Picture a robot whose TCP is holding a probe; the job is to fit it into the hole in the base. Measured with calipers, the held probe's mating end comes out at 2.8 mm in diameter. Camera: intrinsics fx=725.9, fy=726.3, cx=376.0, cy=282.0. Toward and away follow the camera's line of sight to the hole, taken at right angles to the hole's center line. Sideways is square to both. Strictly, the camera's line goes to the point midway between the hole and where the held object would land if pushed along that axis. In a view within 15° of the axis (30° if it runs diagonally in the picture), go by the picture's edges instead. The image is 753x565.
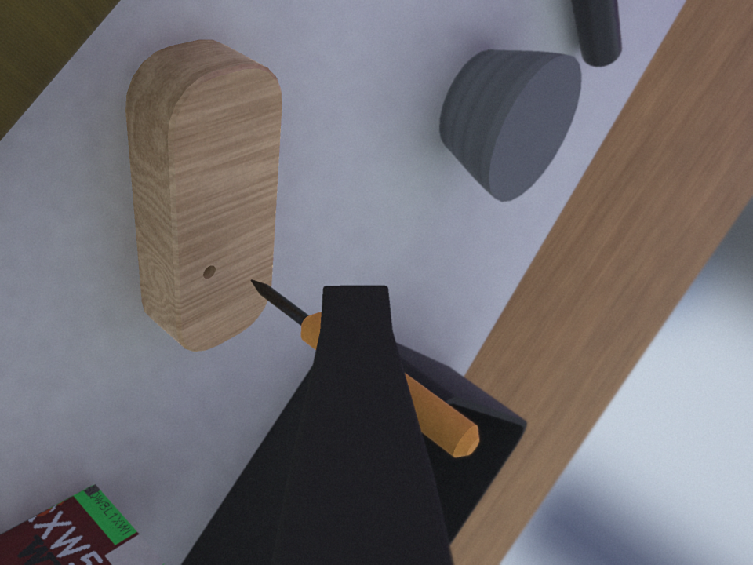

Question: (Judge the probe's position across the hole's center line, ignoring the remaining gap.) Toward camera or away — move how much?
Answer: 9.2 mm toward the camera.
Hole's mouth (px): [209, 272]
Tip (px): [251, 280]
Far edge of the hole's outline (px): [213, 274]
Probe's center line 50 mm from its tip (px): [428, 413]
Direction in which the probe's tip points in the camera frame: [-0.73, -0.49, 0.47]
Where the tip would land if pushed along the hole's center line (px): [242, 273]
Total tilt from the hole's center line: 0°
